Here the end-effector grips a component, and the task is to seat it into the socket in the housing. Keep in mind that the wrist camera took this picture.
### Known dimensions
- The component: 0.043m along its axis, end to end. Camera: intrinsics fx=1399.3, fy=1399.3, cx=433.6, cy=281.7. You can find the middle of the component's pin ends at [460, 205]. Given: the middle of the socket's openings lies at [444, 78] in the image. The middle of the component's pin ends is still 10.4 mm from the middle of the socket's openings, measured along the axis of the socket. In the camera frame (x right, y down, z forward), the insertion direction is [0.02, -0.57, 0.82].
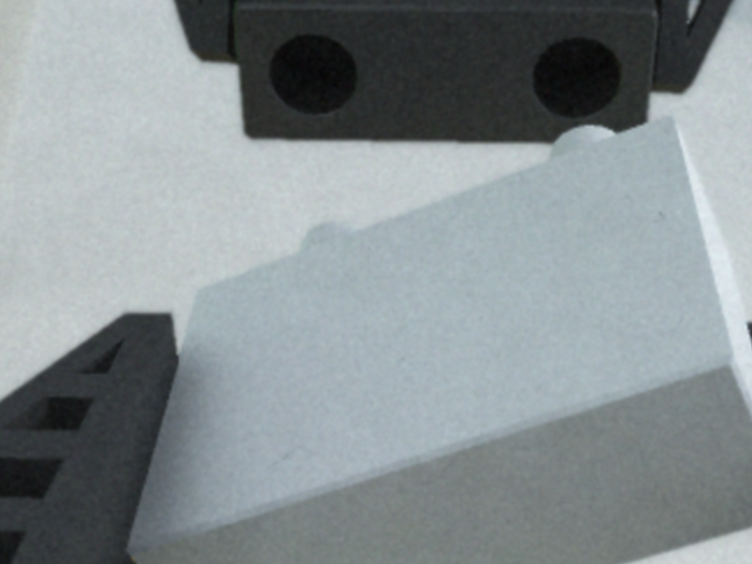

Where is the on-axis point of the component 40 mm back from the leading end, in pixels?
[455, 502]
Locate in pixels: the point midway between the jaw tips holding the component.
[457, 350]
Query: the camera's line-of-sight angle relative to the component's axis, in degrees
31°
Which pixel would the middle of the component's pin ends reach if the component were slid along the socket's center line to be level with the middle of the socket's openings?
[461, 150]
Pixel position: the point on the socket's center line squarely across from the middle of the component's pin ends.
[442, 129]
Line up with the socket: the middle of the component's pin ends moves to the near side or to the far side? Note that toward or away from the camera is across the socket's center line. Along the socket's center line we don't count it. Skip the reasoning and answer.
near side
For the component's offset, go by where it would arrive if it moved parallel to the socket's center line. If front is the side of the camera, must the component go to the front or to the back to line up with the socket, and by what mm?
To the front, 7.9 mm.
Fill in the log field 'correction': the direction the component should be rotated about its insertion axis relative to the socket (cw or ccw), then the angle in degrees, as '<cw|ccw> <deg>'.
cw 24
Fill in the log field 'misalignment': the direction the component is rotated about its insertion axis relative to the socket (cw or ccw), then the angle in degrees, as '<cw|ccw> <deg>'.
ccw 24
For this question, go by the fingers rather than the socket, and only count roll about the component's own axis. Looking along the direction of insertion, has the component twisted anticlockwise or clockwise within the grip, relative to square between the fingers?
anticlockwise
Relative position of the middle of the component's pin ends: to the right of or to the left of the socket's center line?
right
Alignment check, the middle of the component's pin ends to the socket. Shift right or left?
left
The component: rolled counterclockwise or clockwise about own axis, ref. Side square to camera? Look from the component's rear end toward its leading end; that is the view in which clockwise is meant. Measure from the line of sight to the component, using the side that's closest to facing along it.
counterclockwise
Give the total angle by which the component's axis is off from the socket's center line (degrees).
0°
